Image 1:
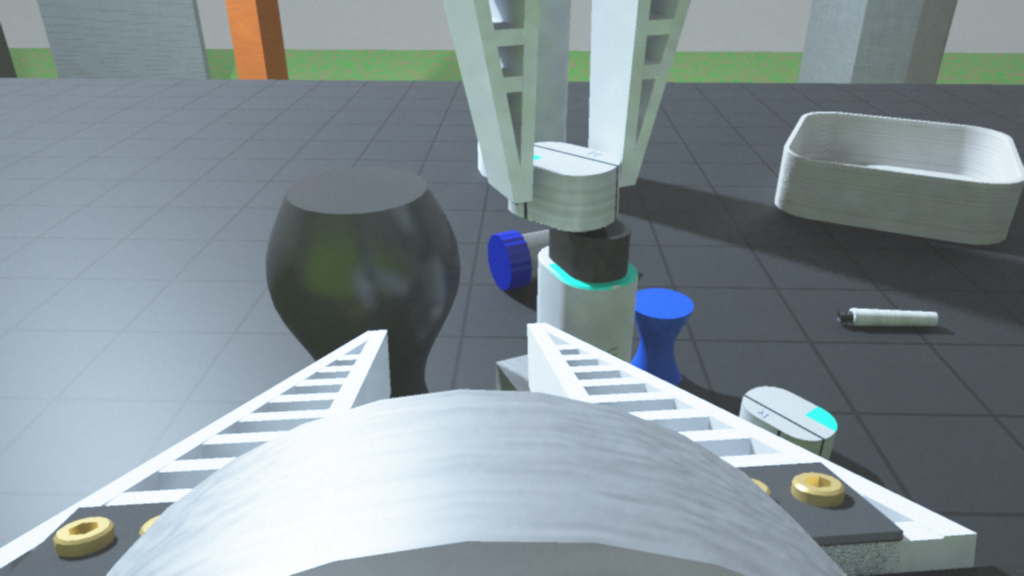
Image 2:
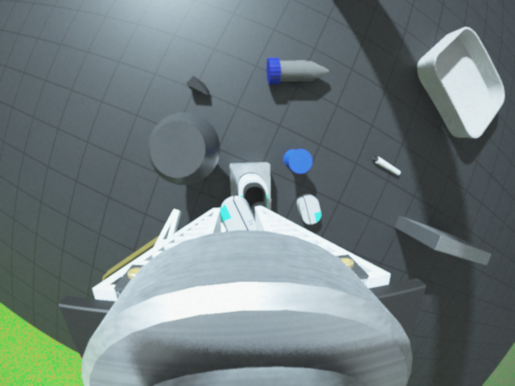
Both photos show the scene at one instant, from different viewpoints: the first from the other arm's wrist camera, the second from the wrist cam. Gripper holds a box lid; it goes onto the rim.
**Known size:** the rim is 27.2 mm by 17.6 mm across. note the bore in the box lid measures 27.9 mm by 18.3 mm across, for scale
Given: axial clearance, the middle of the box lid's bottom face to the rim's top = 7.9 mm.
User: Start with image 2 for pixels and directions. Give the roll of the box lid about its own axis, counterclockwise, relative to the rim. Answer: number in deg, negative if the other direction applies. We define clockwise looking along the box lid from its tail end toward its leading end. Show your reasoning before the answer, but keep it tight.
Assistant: Across its leading end, its midline runs from (225, 221) to (251, 210)
Matched to the rim, that would run from (224, 216) to (252, 215)
So it's rolled about 23° counterclockwise
=> 23
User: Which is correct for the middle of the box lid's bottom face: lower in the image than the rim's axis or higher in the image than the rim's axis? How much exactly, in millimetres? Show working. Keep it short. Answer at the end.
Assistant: Leading end at (238, 215), rim at (254, 202)
Gap along the axis ≈ 7.9 mm
Pushed straight on, it lands at (238, 213)
Its miss has a component of 10.6 px toward the bottom of the picture
Scale that way ≈ 1.29 px/mm
Offset = 10.6 / 1.29 = 8.2 mm
=> Lower, 8.2 mm
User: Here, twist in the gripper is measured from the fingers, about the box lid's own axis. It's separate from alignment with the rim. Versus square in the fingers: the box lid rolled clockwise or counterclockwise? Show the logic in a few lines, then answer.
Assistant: Across its leading end, its midline runs from (225, 221) to (251, 210)
Square in the fingers, that would run from (224, 216) to (252, 215)
So it's rolled about 23° counterclockwise
=> Counterclockwise
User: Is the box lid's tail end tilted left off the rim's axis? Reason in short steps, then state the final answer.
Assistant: Leading end at (238, 215)
10 mm back along its center line: (238, 219)
If it were straight, that would be at (238, 219)
The difference has a component of 0.4 px left
At about 1.44 px/mm, that's 0.4 / 1.44 = 0.3 mm
Its tail end leans asin(0.3 / 10) = 2° that way, so its leading end points right
=> Yes
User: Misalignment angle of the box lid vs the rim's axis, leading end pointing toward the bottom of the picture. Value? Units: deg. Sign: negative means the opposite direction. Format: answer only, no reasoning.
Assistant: 0
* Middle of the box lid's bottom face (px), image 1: (562, 211)
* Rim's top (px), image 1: (589, 221)
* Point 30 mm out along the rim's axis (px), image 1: (594, 114)
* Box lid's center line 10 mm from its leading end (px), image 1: (562, 174)
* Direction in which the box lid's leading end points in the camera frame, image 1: [0.03, 0.88, 0.47]
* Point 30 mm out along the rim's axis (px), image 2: (258, 212)
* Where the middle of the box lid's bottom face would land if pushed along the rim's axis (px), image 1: (561, 239)
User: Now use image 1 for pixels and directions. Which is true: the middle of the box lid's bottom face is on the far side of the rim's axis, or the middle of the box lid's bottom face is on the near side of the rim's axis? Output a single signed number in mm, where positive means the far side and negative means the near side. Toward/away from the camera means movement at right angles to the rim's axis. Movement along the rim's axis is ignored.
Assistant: -13.2
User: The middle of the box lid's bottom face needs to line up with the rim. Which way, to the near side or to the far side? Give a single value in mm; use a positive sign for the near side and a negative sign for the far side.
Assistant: -13.2
